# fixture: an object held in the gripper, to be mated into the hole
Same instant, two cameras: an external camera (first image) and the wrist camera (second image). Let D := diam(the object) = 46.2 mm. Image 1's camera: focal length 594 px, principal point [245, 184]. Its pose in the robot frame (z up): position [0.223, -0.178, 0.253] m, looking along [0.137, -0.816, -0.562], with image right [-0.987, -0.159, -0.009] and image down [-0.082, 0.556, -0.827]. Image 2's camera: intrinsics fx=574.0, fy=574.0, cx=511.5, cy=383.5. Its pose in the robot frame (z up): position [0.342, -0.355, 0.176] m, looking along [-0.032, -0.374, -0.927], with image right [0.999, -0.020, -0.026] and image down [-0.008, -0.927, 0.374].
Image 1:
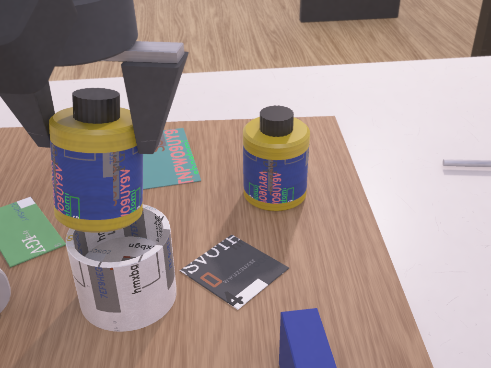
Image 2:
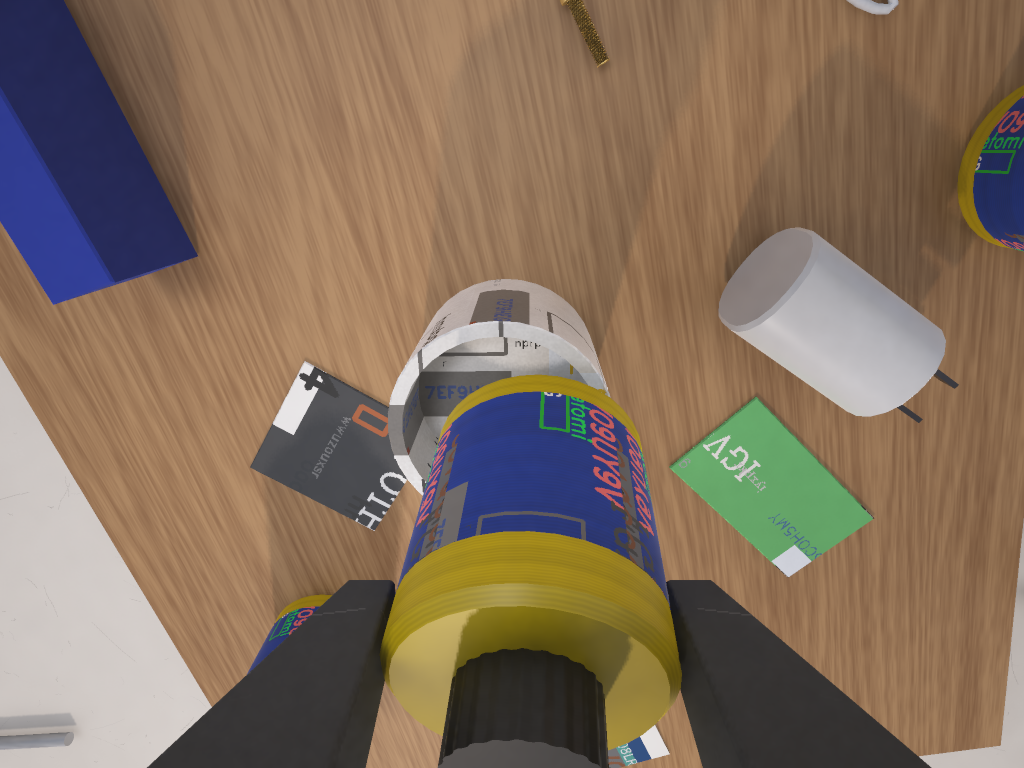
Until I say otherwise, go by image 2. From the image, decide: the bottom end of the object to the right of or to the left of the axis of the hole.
Right

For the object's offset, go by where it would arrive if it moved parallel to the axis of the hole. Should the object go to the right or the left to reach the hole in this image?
The left

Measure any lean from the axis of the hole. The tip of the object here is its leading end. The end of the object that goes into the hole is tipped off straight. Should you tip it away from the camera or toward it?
away

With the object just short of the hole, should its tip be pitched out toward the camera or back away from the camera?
Back away from the camera

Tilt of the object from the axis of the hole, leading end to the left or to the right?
Right

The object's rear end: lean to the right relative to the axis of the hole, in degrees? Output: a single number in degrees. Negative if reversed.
-2
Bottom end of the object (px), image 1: [99, 214]
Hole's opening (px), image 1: [118, 232]
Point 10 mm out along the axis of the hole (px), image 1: [116, 217]
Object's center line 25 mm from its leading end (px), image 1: [98, 171]
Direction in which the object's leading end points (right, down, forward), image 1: [-0.07, 0.92, 0.39]
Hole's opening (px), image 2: [500, 431]
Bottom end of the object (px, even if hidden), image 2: [539, 454]
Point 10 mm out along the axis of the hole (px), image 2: [498, 450]
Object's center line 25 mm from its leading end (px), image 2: [535, 538]
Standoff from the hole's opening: 1.12 cm
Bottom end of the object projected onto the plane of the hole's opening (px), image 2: [538, 432]
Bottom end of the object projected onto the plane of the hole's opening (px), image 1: [102, 230]
